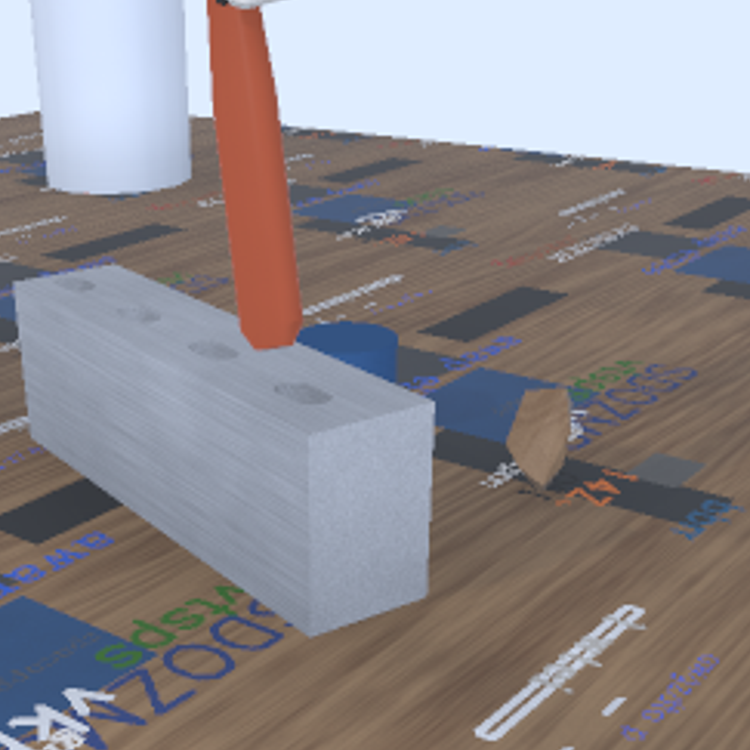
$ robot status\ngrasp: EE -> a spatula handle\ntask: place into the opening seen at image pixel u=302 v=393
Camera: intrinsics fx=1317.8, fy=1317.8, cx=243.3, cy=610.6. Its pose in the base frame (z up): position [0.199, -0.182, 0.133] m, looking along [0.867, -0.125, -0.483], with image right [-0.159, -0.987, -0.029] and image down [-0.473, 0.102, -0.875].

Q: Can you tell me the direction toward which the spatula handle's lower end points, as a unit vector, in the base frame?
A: [-0.36, -0.04, -0.93]
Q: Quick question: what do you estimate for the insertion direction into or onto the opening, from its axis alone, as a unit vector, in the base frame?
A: [0.00, 0.00, -1.00]
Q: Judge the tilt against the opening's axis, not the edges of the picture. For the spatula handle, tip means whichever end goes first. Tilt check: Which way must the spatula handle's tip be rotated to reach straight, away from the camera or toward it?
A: The tip must be rotated 21° away from the camera.
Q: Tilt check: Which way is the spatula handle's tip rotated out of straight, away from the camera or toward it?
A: The tip is rotated 21° toward the camera.
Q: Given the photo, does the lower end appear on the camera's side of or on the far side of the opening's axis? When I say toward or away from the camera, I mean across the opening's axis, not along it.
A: Camera's side
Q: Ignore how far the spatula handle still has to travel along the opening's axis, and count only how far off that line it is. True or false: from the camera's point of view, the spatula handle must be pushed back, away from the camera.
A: True
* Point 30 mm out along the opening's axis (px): (301, 241)
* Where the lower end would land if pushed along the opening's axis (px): (275, 415)
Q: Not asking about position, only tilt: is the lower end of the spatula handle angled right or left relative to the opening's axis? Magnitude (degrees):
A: 6° right
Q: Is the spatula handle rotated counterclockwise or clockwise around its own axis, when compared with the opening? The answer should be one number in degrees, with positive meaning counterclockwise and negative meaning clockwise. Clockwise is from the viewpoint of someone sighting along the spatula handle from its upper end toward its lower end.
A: 18
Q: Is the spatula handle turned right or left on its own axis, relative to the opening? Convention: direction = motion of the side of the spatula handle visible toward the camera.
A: Right
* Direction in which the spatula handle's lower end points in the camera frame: [0.13, 0.98, 0.14]
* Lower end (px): (274, 348)
